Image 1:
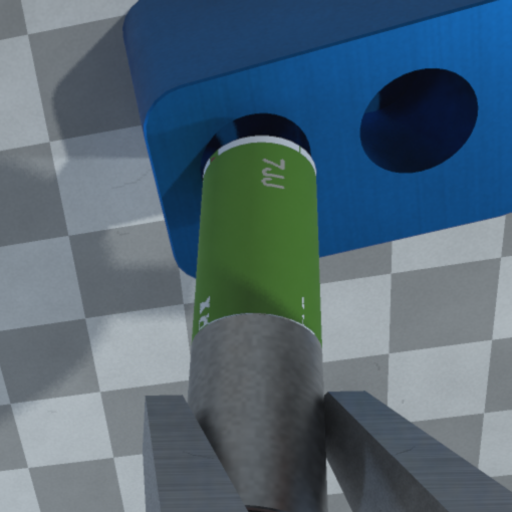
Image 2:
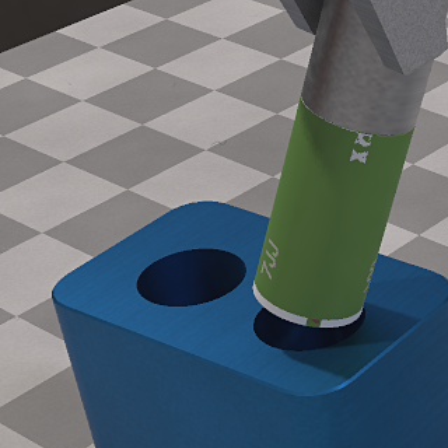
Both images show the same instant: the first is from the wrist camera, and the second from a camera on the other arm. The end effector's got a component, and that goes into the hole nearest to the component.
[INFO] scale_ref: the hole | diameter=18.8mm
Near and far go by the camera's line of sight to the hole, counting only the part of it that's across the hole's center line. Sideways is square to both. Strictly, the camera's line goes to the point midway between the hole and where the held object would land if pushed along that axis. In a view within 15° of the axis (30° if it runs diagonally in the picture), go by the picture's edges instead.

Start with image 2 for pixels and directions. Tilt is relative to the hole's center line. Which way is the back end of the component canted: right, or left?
It's canted right.
